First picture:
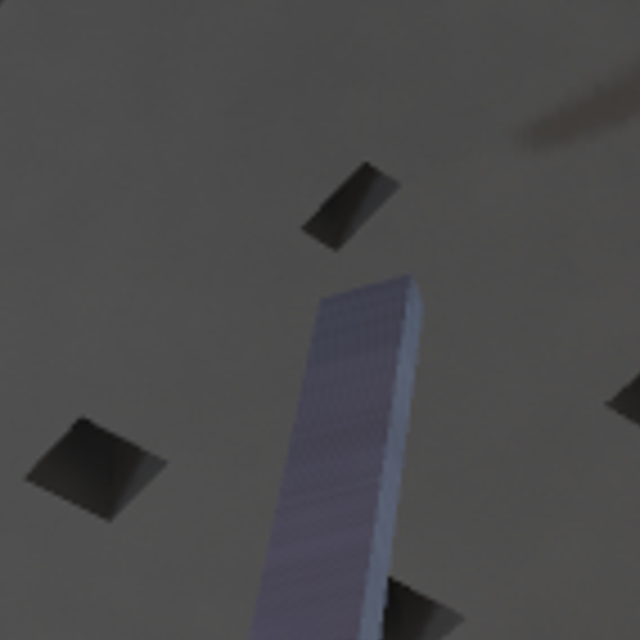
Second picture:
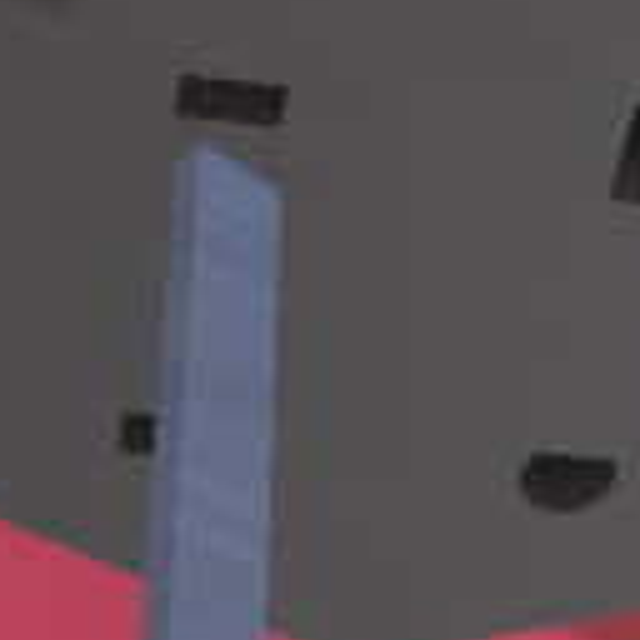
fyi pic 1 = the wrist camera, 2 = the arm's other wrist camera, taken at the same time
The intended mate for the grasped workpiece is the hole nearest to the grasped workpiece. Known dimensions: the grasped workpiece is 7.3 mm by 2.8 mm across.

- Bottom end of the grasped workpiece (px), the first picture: x=371, y=301
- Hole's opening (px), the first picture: x=350, y=207
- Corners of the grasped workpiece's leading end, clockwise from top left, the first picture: x=320, y=298, x=411, y=273, x=423, y=304, x=333, y=329
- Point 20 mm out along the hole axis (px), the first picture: x=361, y=373
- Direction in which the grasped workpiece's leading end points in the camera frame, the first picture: [0.10, -0.56, 0.82]
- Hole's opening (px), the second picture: x=231, y=101
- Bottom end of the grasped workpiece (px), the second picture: x=228, y=176
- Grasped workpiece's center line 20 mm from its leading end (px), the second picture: x=216, y=393
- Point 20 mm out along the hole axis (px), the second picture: x=239, y=255
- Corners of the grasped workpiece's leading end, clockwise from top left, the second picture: x=176, y=163, x=201, y=142, x=280, y=190, x=255, y=210
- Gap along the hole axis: 12 mm
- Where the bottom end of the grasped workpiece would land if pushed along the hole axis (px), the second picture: x=223, y=90
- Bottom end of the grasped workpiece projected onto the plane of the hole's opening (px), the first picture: x=364, y=207

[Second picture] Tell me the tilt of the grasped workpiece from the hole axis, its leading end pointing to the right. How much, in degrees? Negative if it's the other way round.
4

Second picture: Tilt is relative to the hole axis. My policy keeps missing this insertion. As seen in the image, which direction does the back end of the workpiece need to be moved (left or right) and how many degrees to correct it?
Right, 4 degrees

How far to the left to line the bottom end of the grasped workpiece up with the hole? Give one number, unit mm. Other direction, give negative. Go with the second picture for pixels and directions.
0

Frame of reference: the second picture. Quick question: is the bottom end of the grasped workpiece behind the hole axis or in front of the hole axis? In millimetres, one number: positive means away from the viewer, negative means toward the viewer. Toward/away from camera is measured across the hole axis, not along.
-1

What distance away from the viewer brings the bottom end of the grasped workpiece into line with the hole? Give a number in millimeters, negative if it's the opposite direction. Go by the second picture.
1

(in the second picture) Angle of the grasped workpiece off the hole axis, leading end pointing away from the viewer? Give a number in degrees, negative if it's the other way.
-11

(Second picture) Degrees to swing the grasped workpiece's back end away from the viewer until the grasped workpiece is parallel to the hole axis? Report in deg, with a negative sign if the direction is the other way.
-11

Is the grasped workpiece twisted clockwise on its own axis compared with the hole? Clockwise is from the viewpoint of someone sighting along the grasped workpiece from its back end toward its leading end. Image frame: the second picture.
Yes

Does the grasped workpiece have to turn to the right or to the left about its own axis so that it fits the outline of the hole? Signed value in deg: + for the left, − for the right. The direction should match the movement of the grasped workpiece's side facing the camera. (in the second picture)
31

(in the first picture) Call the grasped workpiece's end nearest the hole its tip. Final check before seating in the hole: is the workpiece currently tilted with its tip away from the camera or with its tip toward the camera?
It is tilted with its tip 9° away from the camera.
